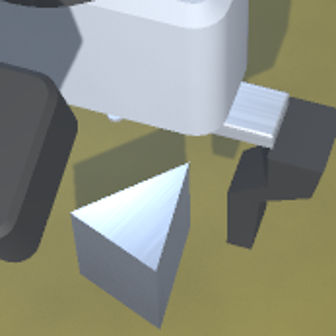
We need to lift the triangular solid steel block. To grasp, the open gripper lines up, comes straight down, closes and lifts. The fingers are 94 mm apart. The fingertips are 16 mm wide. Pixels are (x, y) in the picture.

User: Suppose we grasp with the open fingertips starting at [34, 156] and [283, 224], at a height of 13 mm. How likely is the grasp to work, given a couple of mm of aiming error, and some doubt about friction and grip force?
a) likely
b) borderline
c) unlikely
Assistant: b
